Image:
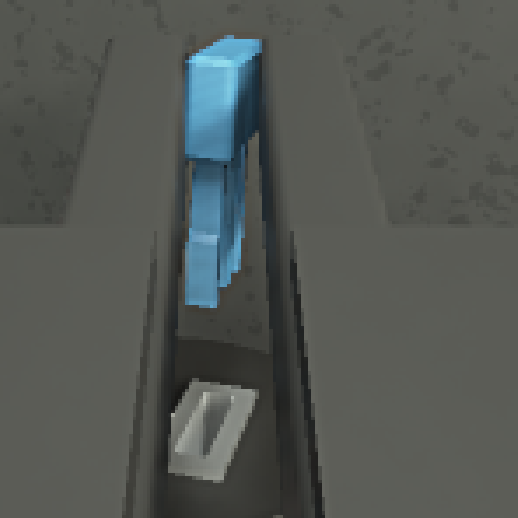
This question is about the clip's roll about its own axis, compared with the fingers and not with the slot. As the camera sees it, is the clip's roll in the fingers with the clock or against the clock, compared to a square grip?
with the clock
